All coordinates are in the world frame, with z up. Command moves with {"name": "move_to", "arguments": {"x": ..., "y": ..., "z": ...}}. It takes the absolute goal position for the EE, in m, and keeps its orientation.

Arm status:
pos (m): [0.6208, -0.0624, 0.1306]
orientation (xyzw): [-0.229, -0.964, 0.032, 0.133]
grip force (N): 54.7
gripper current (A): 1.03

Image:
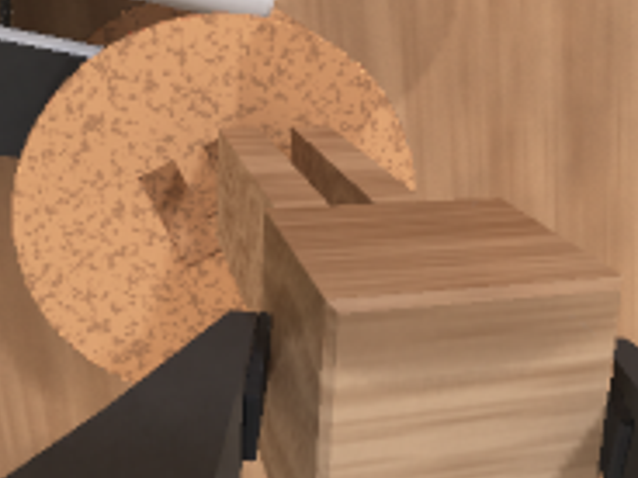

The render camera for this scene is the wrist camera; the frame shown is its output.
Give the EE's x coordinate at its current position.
0.6208 m
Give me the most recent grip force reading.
54.7 N
